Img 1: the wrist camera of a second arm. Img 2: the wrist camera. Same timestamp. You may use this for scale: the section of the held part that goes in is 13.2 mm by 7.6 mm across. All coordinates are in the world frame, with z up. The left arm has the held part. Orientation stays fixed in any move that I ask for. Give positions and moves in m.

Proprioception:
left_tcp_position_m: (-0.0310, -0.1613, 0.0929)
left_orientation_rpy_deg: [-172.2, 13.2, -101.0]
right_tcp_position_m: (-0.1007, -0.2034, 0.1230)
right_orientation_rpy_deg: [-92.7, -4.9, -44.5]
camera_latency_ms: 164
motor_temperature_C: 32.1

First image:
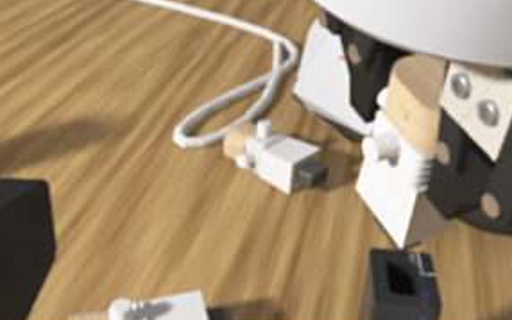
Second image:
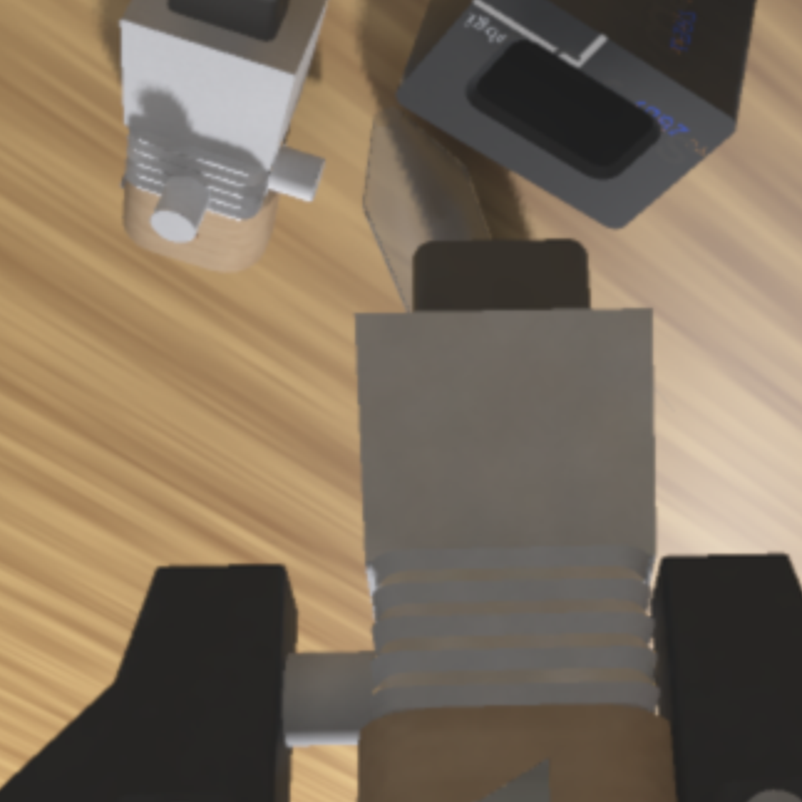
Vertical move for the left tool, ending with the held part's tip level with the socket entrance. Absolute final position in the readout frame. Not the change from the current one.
(-0.0310, -0.1613, 0.0788)

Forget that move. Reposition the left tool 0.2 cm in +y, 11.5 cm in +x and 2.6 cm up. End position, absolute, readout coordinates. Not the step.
(0.0840, -0.1593, 0.1189)
